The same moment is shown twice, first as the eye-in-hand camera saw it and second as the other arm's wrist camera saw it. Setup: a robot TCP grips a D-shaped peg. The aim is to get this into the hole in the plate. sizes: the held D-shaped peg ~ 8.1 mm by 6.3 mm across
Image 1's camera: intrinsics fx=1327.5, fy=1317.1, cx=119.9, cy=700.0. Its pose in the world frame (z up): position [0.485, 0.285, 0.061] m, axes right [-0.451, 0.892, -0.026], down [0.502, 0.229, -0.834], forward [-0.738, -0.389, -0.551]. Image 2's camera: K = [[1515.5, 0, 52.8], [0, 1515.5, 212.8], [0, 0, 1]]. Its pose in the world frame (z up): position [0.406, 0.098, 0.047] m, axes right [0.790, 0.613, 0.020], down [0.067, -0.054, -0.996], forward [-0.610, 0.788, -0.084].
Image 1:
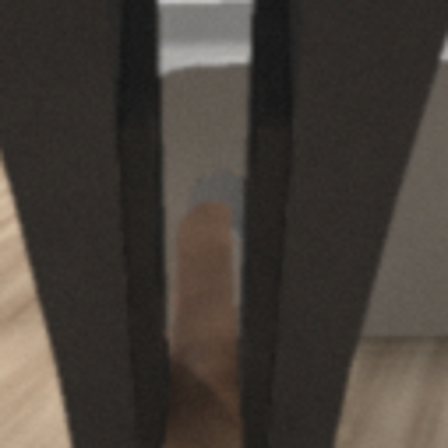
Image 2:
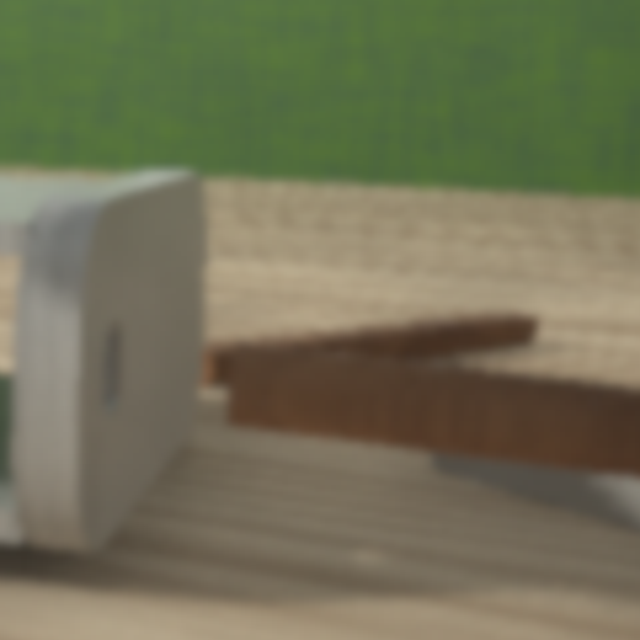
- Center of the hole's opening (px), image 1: [223, 207]
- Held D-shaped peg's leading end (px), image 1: [210, 235]
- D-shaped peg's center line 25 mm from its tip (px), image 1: [211, 309]
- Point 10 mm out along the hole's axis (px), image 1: [223, 226]
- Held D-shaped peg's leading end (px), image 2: [233, 384]
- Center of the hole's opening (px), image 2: [113, 367]
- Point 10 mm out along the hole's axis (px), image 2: [215, 374]
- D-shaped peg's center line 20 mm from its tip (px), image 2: [452, 410]
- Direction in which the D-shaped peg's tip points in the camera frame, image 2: [-0.97, -0.09, 0.24]
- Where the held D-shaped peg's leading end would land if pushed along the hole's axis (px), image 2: [109, 375]
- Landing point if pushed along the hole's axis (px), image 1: [211, 211]
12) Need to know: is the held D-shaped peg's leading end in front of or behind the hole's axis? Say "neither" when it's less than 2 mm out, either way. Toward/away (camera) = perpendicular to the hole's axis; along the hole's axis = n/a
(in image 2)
neither
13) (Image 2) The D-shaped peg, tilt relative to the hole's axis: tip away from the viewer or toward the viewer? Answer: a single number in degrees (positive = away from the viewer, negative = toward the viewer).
-1
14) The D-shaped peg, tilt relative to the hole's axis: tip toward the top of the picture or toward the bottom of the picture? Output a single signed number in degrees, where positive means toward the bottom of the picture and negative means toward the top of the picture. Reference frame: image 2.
-3
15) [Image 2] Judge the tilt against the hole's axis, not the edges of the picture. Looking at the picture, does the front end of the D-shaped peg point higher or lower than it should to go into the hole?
higher
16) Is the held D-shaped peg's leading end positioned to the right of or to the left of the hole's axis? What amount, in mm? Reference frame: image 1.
Left, 1.4 mm
